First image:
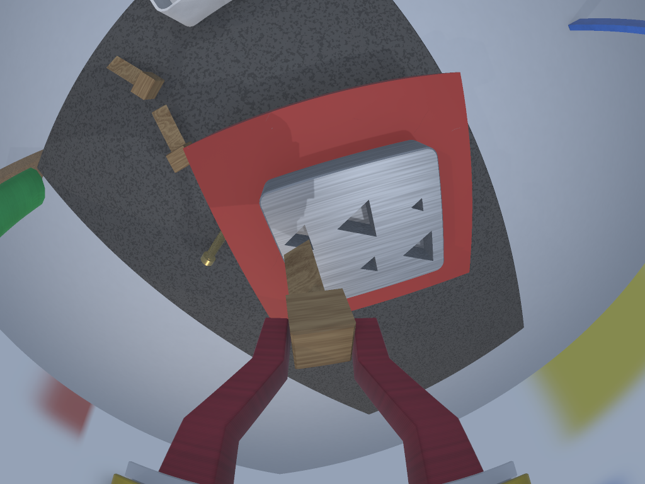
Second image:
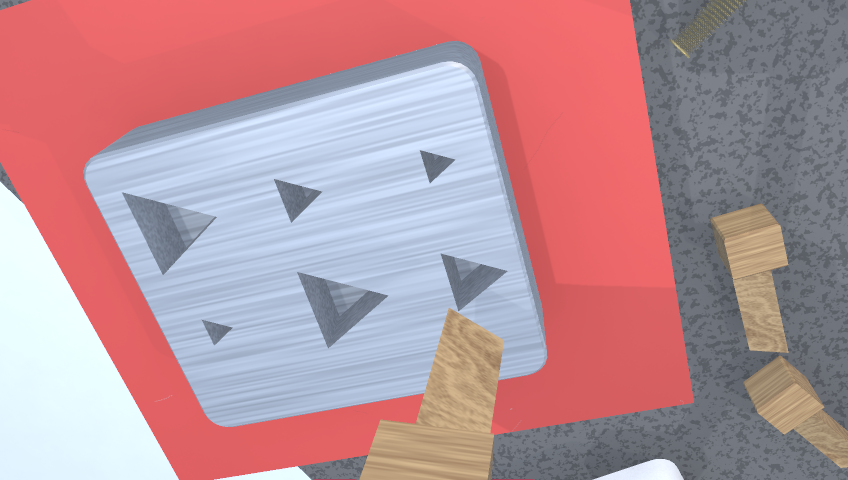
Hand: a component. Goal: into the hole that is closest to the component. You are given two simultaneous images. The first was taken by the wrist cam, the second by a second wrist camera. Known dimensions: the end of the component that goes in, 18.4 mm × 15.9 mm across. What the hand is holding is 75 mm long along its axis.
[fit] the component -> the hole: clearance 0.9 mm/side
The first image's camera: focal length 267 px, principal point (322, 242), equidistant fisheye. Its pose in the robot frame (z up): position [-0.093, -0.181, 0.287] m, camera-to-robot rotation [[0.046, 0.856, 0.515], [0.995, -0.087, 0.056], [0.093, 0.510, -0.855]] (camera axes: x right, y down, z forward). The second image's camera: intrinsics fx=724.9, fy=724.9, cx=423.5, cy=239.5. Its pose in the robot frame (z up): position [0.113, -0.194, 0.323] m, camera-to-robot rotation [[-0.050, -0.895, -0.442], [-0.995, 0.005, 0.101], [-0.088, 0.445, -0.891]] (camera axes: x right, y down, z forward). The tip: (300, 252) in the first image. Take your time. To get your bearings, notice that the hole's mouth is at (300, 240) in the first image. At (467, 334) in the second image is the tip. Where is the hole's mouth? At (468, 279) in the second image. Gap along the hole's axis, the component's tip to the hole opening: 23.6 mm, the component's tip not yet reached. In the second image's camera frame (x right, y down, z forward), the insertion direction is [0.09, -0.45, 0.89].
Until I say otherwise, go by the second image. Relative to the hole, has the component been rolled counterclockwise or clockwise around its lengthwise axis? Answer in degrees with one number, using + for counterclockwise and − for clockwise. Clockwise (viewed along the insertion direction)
-16
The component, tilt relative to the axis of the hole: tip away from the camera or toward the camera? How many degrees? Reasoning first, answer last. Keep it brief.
Tip at (467, 334)
50 mm back along its center line: (438, 460)
If it were straight, that would be at (459, 459)
The difference has a component of 3.7 px away from the camera
At about 3.36 px/mm, that's 3.7 / 3.36 = 1.1 mm
Its back end leans asin(1.1 / 50) = 1° that way, so its tip points toward the camera
So: Toward, 1°
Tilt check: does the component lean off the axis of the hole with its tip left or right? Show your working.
Tip at (467, 334)
50 mm back along its center line: (438, 460)
If it were straight, that would be at (459, 459)
The difference has a component of 21.2 px left
At about 4.44 px/mm, that's 21.2 / 4.44 = 4.8 mm
Its back end leans asin(4.8 / 50) = 6° that way, so its tip points right
So: Right
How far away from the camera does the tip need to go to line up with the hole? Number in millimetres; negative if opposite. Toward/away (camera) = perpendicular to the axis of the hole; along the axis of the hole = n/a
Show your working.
The second image: tip at (467, 334), hole at (468, 279)
The first image: tip at (300, 252), hole at (300, 240)
Let g be the gap along the axis, d the offset away from the second image's camera, and s the offset to the right in the second image
s ≈ 0.6 mm
In the second image it looks 15.9 mm out along the axis: 0.49 g + 0.87 d = 15.9
In the first image it looks 7.7 mm out along the axis: 0.5 g - 0.86 d - 0.03 s = 7.7
Solving: g = 23.8 mm, d = 4.9 mm
So: -4.9
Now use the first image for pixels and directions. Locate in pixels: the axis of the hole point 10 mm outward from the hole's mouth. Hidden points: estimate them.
(301, 247)
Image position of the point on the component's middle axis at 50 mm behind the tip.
(313, 308)
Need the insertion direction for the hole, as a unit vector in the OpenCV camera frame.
[-0.09, -0.51, 0.86]
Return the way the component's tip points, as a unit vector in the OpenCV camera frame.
[-0.19, -0.49, 0.85]
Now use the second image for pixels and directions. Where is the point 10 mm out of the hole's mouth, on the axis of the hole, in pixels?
(467, 295)
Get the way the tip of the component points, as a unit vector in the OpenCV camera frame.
[0.18, -0.46, 0.87]
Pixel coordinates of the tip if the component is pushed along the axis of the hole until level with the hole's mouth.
(469, 292)
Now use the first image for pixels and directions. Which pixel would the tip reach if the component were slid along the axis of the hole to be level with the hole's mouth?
(299, 234)
